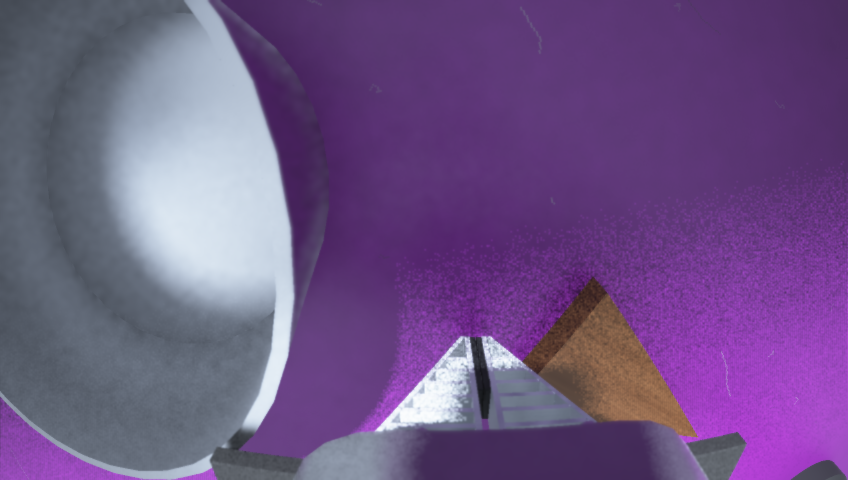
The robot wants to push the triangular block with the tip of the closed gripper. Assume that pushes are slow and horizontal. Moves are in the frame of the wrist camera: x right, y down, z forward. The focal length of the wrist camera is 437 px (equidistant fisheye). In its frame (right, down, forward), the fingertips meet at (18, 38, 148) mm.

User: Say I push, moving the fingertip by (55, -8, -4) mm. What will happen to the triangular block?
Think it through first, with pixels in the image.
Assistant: The push goes from (474, 350) to (624, 323).
In the image, it goes mostly right.
The center of mass is at (608, 377).
The push's line passes above the center of mass.
Pushing right, above the center of mass, turns it clockwise.
Answer: It slides, and turns clockwise by about 30° (seen from above).

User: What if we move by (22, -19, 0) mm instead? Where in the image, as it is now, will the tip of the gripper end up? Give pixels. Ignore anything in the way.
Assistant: (537, 296)

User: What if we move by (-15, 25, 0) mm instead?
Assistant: (431, 417)
